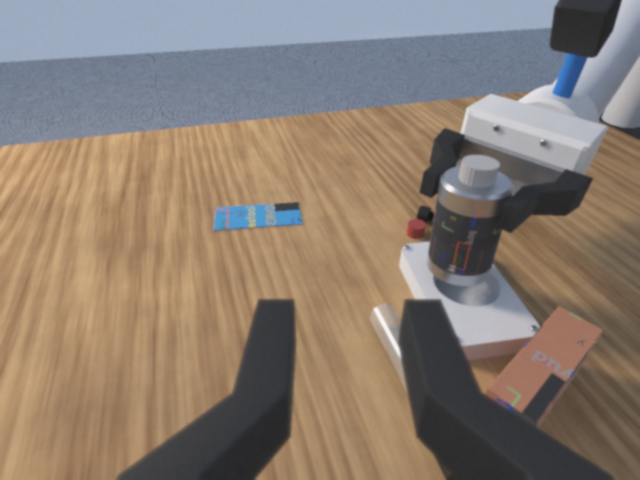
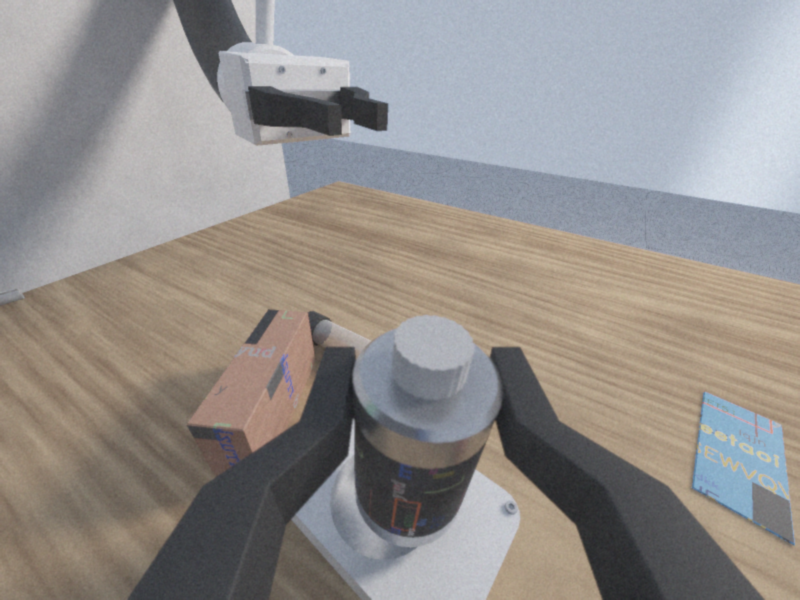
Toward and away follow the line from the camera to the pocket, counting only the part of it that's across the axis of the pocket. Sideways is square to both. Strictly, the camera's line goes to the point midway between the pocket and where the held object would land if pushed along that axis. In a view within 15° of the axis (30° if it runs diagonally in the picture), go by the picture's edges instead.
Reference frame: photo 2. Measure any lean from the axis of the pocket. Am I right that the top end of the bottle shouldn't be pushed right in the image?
Yes
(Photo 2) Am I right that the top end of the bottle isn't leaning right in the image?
No
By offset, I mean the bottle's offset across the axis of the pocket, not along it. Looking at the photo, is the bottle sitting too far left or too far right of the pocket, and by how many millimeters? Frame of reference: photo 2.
Too far right, 9.6 mm
